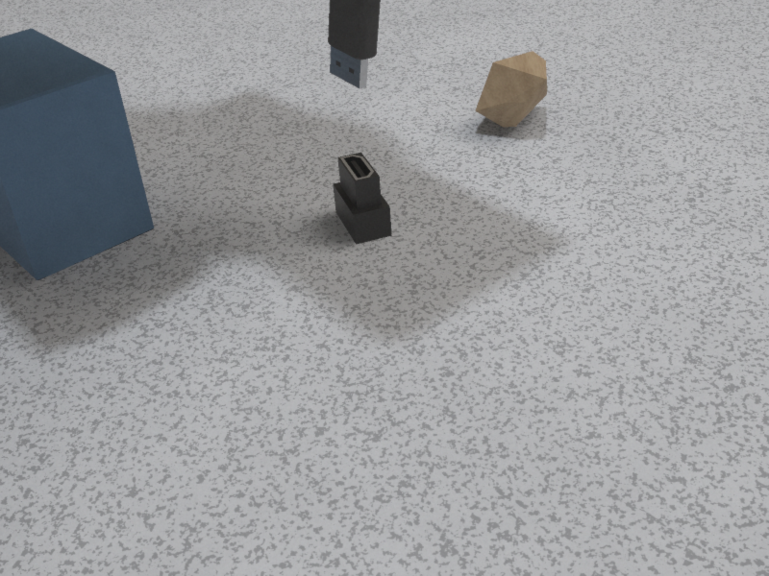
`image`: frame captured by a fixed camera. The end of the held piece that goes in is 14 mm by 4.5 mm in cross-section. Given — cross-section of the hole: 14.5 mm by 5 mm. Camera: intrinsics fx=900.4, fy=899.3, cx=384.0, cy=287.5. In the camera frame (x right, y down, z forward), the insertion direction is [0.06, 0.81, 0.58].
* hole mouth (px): (358, 166)
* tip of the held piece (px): (350, 79)
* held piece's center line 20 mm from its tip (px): (353, 12)
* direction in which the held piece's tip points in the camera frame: [-0.08, 0.82, 0.57]
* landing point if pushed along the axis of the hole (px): (357, 160)
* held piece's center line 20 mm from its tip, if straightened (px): (344, 12)

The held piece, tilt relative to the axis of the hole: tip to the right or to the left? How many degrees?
left, 8°

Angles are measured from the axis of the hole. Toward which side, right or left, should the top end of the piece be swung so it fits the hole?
left

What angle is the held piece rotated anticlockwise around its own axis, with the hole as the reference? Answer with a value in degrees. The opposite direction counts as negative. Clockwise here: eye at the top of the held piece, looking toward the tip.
+21

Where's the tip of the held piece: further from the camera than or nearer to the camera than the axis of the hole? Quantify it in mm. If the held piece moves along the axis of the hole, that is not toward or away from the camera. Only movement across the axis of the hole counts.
further, 4.2 mm

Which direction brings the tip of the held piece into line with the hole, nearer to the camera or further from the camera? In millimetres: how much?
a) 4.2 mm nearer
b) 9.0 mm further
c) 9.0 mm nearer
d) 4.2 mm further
a
